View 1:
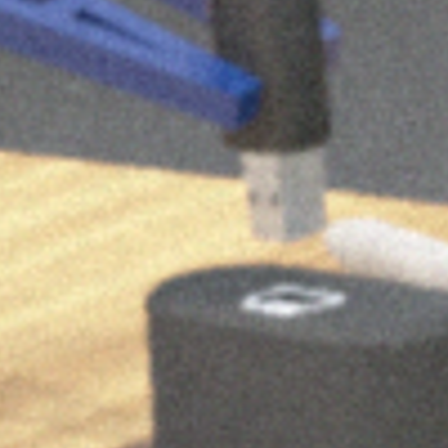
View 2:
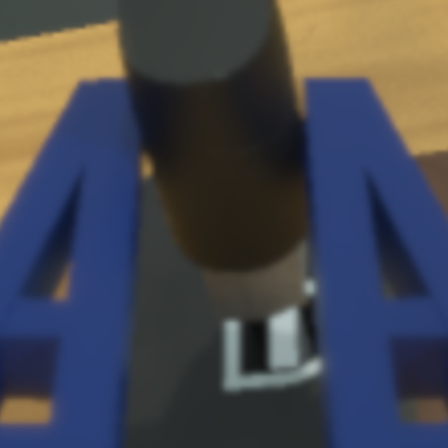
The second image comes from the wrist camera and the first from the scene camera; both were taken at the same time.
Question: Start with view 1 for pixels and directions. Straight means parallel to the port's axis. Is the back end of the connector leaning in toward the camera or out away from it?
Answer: toward
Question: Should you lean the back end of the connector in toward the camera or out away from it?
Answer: away
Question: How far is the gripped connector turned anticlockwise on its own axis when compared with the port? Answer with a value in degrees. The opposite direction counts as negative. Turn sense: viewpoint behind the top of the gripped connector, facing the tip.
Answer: 1
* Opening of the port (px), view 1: [288, 301]
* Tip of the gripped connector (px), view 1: [286, 234]
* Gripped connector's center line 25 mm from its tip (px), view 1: [267, 40]
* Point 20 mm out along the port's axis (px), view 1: [281, 145]
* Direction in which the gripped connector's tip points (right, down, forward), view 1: [0.07, 0.93, 0.36]
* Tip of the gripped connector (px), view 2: [262, 279]
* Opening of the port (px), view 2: [281, 330]
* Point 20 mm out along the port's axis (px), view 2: [234, 205]
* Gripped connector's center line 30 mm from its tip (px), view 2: [204, 49]
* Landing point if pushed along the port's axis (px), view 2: [281, 329]
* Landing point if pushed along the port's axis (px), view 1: [289, 301]
